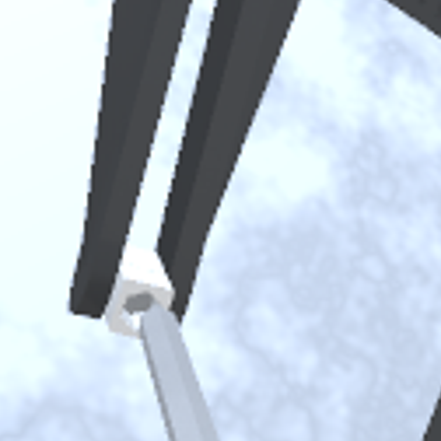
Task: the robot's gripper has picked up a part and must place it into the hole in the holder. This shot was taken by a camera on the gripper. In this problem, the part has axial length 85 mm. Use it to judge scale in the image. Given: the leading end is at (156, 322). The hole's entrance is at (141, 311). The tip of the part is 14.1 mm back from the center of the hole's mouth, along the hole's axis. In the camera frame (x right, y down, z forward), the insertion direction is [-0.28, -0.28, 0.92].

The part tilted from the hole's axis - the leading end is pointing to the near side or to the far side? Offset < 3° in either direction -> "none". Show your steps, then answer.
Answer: If it were straight, the part would be seen about 21° from end-on
It's seen about 23° from end-on
Its tail end leans 23 - 21 = 2° to the far side, so its leading end points to the near side
=> none
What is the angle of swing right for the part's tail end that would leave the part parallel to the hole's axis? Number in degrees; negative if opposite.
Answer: +1
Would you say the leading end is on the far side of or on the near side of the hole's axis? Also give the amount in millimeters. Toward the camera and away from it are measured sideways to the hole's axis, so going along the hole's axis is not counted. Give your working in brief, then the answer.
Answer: Leading end at (156, 322), hole at (141, 311)
Gap along the axis ≈ 14.1 mm
Pushed straight in, it lands at (146, 296)
Its miss has a component of 12.5 px to the near side
Scale that way ≈ 5.24 px/mm
Offset = 12.5 / 5.24 = 2.4 mm
=> Near side, 2.4 mm
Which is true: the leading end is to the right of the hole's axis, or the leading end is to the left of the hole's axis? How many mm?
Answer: Right, 1.7 mm
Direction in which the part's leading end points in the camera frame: [-0.27, -0.32, 0.91]
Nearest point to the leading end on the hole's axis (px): (151, 338)
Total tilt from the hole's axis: 2°
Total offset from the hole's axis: 2.9 mm
